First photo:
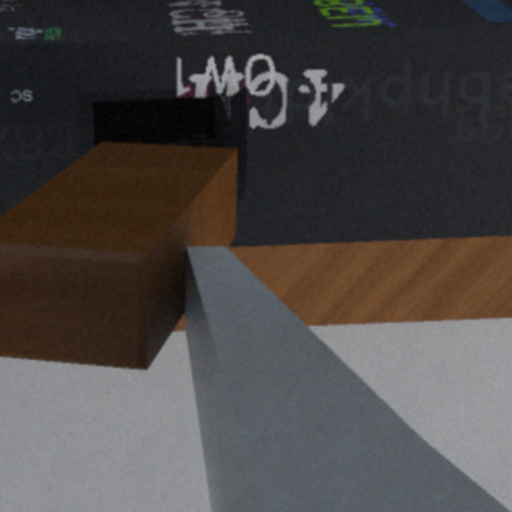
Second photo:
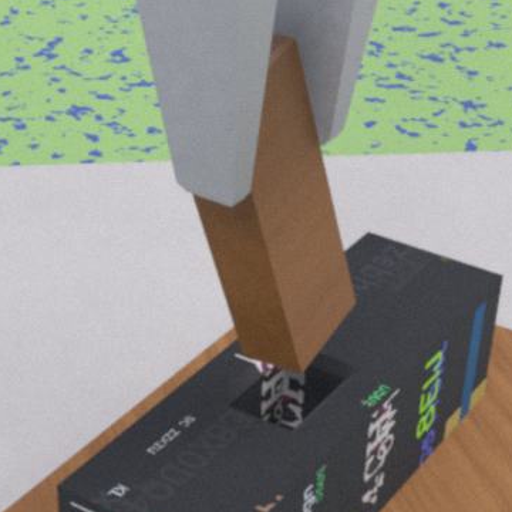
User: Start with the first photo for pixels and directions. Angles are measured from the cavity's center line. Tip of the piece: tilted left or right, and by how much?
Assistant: Right by 14°
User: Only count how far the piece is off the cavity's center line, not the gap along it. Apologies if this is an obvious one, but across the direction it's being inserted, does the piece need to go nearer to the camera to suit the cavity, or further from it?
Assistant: nearer
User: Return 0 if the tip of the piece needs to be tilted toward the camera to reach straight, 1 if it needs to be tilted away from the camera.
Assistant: 0
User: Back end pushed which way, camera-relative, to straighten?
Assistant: Away from the camera.
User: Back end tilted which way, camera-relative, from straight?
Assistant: Toward the camera.
